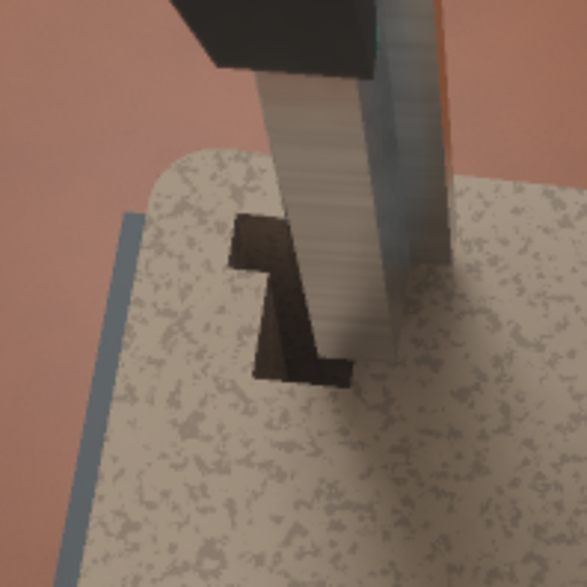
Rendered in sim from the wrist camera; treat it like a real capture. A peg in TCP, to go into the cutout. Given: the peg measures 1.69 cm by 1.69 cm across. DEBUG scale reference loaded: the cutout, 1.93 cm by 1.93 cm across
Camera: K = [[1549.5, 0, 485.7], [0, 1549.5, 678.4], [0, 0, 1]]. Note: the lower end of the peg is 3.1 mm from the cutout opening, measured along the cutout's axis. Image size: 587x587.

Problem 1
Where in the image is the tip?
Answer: [368, 291]

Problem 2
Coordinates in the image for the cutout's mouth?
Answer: [313, 301]

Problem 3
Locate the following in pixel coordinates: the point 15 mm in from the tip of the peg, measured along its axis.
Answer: [353, 196]

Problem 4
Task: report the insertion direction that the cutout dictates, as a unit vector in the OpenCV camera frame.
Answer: [-0.04, 0.27, 0.96]

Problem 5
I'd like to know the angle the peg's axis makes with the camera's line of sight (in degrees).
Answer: 36 degrees

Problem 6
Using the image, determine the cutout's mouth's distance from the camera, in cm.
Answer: 17.1 cm

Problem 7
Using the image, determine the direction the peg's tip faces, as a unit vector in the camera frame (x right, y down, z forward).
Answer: [0.02, 0.37, 0.93]

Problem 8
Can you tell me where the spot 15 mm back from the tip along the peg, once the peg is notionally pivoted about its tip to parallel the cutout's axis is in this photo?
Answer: [362, 211]

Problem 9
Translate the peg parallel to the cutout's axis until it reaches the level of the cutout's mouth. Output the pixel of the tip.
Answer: [369, 306]

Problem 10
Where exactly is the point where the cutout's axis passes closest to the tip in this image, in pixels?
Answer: [311, 286]

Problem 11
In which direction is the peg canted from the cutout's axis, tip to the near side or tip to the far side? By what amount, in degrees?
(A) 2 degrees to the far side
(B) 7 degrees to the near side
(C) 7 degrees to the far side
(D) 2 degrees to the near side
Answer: B

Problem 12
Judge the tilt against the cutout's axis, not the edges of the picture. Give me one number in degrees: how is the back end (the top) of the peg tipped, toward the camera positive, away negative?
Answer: -7°

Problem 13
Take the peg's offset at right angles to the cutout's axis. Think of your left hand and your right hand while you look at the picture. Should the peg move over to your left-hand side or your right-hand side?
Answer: It should move over to the left-hand side.

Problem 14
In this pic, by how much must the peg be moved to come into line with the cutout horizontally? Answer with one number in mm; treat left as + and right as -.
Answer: +5.9 mm

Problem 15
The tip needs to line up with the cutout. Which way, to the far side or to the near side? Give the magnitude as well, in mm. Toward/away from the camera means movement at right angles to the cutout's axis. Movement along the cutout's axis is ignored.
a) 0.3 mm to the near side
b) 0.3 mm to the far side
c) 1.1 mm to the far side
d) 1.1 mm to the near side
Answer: c

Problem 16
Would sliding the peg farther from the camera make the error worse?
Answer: No

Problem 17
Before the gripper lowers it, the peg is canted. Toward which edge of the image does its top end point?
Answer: Left

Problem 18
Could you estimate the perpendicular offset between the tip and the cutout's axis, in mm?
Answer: 6.0 mm
